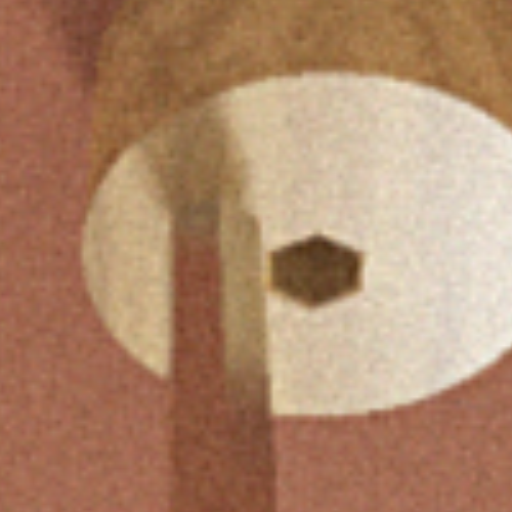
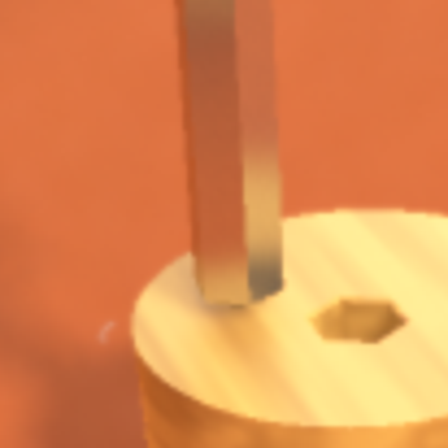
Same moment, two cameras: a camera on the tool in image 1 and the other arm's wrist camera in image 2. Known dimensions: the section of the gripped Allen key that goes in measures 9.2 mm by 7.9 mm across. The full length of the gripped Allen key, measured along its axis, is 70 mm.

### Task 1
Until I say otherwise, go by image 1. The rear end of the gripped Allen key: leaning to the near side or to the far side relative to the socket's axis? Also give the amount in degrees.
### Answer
far side, 2°

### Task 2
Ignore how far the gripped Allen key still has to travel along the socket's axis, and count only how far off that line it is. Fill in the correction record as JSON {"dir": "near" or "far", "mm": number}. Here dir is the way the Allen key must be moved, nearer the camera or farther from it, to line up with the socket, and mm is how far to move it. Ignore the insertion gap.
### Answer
{"dir": "far", "mm": 7.8}

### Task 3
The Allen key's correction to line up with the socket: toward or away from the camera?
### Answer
Away

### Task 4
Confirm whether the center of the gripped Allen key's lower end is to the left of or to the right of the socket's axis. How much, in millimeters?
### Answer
left, 9.1 mm

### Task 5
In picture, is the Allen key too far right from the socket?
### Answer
No

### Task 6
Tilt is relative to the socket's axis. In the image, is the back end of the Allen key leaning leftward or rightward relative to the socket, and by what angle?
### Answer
Rightward, 2°
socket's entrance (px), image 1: x=314, y=272
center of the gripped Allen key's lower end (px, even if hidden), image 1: x=212, y=228
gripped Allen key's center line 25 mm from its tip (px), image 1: x=220, y=453
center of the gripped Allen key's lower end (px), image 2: x=239, y=288
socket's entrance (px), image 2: x=357, y=319
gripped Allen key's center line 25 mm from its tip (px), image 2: x=225, y=43
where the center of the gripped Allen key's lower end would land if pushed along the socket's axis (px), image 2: x=240, y=305
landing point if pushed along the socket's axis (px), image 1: x=212, y=213
